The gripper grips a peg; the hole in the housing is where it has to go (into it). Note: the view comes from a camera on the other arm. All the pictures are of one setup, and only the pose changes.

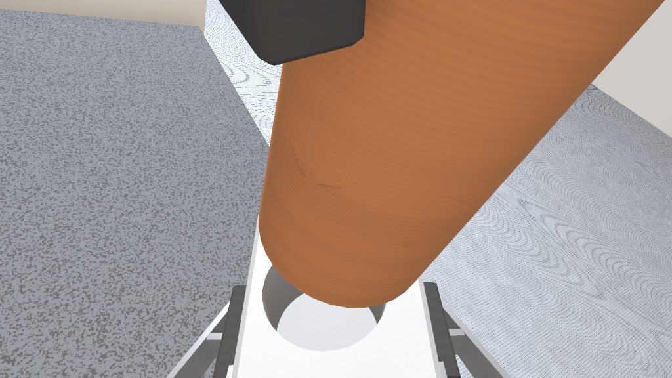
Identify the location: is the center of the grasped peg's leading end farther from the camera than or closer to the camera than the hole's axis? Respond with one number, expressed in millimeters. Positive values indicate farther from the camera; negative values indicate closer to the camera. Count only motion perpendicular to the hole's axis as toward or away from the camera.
-7
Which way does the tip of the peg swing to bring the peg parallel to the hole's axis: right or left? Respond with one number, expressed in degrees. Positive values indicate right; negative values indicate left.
14
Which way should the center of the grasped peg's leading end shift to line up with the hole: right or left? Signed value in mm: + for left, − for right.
4
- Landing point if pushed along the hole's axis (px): (343, 320)

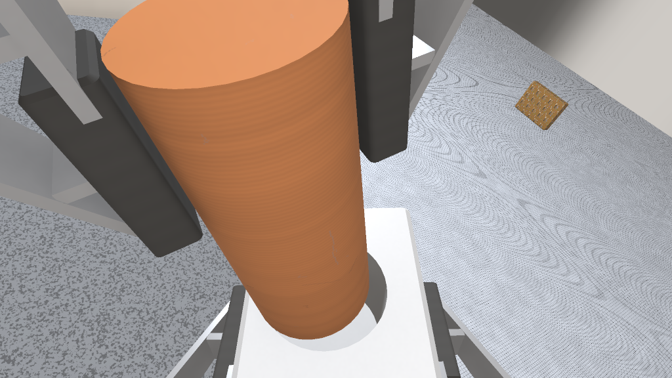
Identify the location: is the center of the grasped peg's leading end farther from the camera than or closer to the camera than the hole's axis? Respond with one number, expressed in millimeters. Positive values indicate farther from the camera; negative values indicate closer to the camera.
1
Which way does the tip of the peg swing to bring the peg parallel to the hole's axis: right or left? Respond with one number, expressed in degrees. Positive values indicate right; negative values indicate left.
-6
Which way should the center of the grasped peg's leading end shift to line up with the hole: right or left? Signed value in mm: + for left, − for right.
-3
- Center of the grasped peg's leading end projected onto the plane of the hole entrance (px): (312, 285)

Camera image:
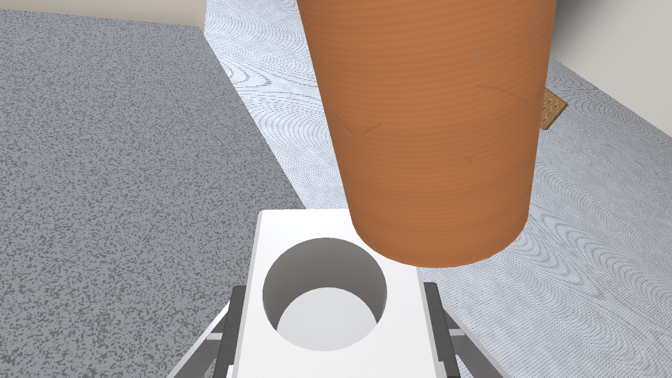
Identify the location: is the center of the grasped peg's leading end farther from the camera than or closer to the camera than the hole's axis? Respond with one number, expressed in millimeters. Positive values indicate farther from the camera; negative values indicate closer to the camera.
-2
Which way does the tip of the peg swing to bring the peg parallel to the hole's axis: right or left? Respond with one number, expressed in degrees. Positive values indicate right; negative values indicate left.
-13
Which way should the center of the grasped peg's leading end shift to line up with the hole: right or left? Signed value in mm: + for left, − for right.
17
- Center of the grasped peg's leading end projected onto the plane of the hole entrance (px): (405, 307)

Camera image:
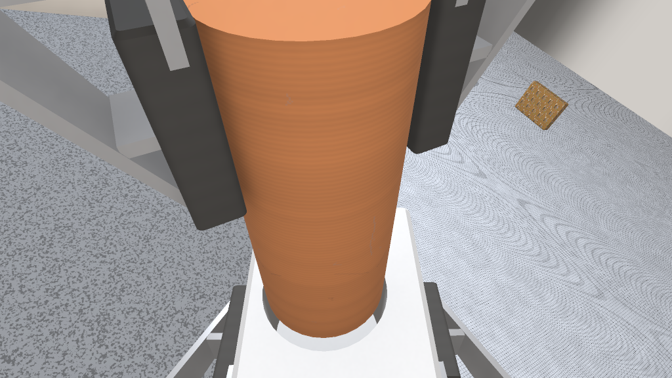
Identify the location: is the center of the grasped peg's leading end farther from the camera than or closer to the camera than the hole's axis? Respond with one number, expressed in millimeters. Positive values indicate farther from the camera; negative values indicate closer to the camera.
0
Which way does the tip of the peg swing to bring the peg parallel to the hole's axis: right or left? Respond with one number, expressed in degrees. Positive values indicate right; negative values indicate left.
0
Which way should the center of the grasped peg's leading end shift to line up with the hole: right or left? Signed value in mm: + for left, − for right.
0
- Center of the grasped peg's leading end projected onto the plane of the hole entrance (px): (324, 288)

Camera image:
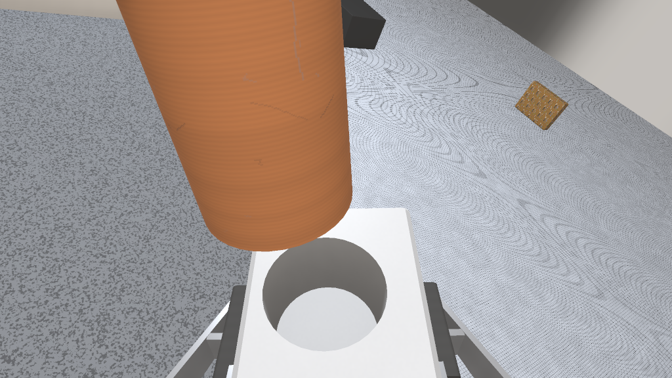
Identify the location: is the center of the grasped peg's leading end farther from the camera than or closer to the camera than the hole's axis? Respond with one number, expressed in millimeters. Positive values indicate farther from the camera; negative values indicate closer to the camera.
2
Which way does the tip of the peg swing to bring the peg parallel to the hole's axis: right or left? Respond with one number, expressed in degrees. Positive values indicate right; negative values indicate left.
-3
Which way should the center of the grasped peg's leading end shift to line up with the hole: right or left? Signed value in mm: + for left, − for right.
-7
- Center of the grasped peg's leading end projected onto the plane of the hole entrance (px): (293, 282)

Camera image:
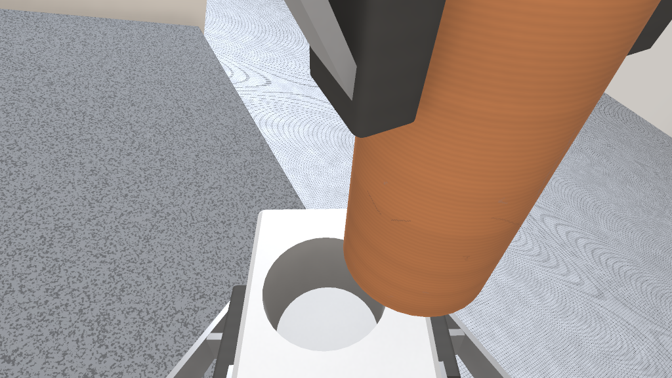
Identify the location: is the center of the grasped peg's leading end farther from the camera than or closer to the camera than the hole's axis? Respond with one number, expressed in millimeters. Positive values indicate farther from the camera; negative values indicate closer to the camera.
-1
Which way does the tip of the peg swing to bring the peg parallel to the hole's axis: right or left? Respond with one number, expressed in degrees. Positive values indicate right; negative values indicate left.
3
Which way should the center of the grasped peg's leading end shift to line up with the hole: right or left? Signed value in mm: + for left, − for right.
16
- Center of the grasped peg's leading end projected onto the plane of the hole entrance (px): (400, 303)

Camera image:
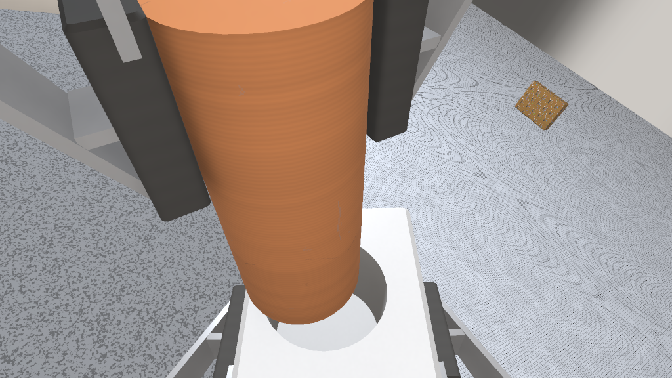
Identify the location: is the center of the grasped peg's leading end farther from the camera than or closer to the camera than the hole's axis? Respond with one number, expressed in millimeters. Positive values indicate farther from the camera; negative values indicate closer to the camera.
3
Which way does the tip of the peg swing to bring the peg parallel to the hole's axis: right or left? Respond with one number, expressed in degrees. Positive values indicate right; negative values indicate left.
-1
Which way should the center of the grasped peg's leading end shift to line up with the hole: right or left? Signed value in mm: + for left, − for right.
-4
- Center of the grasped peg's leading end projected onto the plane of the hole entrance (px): (303, 276)
